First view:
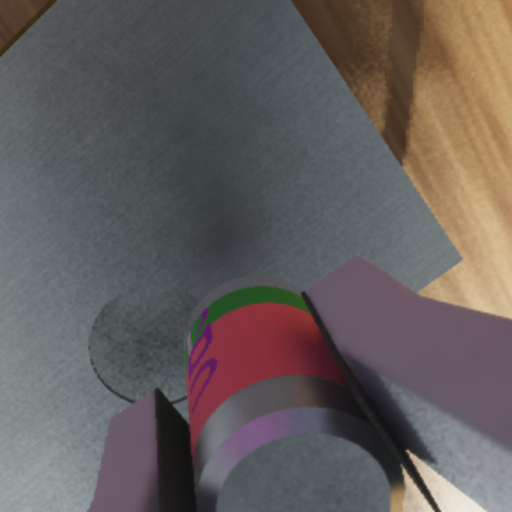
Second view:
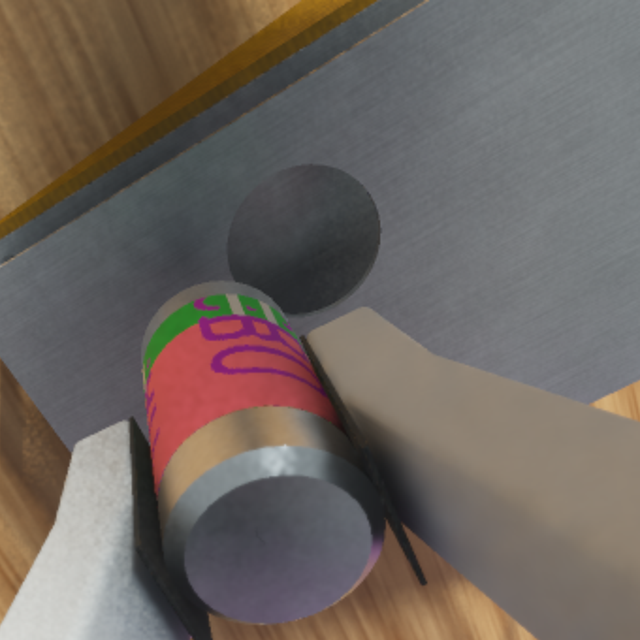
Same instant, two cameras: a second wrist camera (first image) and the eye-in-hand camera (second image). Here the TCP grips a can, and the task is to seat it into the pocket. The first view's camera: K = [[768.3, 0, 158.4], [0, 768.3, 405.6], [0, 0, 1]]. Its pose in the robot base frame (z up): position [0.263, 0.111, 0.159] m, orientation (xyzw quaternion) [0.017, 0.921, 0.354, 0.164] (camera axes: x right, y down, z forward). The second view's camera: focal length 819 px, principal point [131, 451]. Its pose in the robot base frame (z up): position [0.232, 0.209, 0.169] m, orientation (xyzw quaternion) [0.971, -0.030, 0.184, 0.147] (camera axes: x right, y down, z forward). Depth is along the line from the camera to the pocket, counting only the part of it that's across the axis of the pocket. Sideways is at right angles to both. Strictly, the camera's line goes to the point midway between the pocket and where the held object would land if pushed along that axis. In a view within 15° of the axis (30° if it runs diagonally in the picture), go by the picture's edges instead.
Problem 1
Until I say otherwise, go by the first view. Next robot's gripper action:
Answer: Shift the can 17.6 mm left and 9.1 mm farther from the camera. Then push it straight in.
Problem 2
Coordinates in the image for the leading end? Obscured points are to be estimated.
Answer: [252, 338]
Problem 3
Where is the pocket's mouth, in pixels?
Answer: [154, 348]
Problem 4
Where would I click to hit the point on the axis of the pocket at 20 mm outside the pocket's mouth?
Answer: [156, 394]
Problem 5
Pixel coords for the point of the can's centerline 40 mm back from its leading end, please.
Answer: [289, 463]
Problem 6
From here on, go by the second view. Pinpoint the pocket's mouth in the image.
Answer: [303, 244]
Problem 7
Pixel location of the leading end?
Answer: [215, 348]
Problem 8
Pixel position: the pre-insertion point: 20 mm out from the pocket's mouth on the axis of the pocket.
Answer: [331, 281]
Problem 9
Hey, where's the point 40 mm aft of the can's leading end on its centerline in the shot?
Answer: [260, 498]
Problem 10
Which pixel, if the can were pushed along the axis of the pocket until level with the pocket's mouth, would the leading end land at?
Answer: [199, 297]
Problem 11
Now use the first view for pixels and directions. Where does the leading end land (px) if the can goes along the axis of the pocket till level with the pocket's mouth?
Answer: [237, 291]
